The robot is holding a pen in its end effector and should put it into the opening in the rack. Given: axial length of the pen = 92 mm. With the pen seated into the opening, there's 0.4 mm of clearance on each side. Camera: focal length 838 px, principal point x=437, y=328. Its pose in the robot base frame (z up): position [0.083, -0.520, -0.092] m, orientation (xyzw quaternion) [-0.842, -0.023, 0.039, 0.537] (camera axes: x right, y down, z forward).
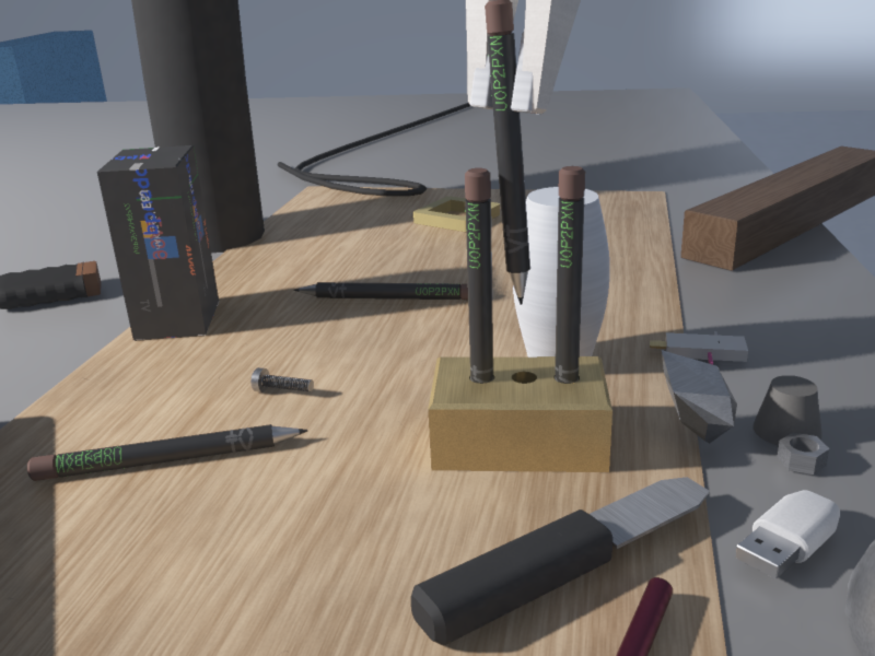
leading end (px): x=521, y=304
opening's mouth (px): x=524, y=377
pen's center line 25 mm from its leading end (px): x=515, y=229
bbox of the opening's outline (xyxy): [511, 371, 537, 383]
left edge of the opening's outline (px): x=511, y=377
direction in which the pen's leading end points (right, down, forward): [0.11, 0.92, 0.37]
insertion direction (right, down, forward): [0.04, 0.91, 0.42]
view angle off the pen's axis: 69 degrees
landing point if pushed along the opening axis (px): x=521, y=375
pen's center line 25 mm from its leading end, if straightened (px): x=521, y=230
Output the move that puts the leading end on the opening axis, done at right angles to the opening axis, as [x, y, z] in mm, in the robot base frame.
[1.0, -1.5, 0.0]
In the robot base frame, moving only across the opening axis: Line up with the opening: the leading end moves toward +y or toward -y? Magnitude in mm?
-y, 1.5 mm
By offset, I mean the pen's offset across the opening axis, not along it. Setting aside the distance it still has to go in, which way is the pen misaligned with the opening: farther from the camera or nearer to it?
Farther
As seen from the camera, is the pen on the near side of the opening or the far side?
far
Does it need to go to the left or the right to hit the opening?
right
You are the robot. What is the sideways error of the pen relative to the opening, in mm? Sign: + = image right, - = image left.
-1.0 mm
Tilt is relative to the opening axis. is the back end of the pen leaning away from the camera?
yes
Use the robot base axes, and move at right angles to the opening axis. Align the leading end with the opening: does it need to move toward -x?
no
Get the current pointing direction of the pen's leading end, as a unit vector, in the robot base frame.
[0.07, -0.05, -1.00]
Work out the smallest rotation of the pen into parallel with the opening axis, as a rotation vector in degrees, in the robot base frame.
[3, 4, 0]
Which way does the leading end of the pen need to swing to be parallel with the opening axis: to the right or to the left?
left
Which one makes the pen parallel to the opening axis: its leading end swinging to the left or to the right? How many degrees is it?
left, 4 degrees
